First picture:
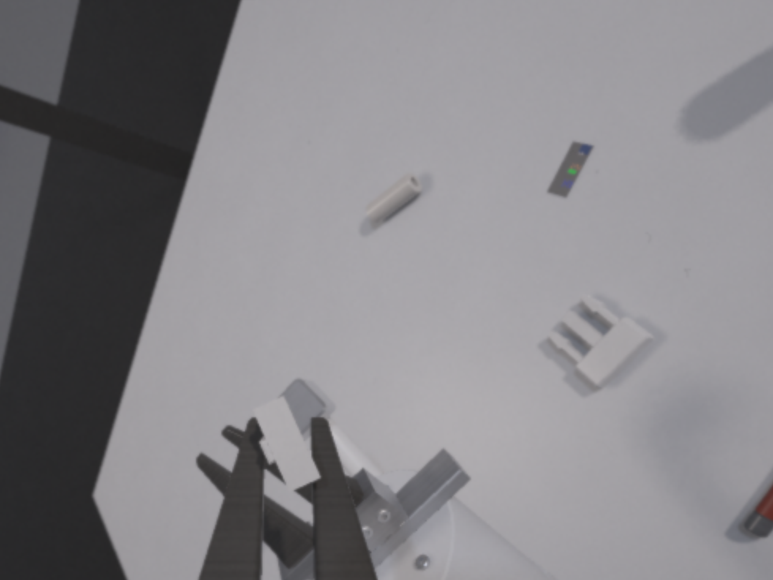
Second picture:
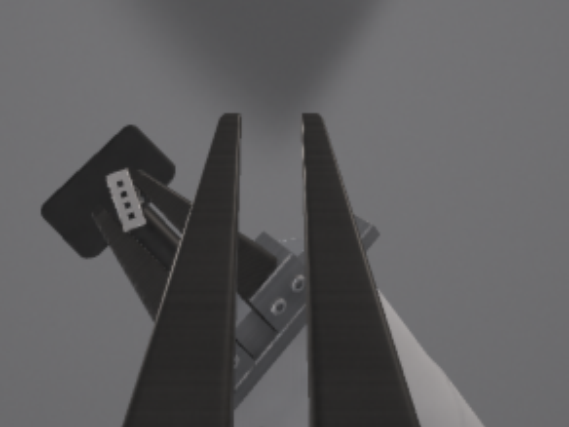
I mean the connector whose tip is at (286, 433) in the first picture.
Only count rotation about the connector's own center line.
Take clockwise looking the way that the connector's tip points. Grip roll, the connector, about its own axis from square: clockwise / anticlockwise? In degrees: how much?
24° anticlockwise
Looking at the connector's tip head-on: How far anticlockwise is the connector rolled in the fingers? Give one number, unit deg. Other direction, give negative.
-24
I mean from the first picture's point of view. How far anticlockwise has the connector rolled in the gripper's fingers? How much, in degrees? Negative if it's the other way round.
24
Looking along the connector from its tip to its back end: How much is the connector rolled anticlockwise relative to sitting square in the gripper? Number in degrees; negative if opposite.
-24
